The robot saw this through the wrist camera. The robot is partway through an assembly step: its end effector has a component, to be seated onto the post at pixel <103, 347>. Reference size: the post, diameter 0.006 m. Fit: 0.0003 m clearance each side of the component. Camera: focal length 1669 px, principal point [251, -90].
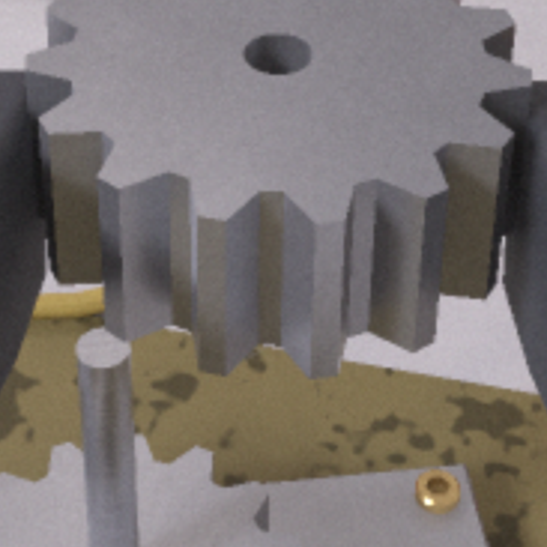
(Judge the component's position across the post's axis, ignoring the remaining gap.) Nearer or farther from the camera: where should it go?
farther

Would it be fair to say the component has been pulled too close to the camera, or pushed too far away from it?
pulled

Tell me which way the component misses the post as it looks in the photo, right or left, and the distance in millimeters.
Right, 18.1 millimeters

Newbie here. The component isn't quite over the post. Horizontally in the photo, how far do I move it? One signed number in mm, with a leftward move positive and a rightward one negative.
+18.1 mm

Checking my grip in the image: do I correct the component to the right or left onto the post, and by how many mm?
Left, 18.1 mm
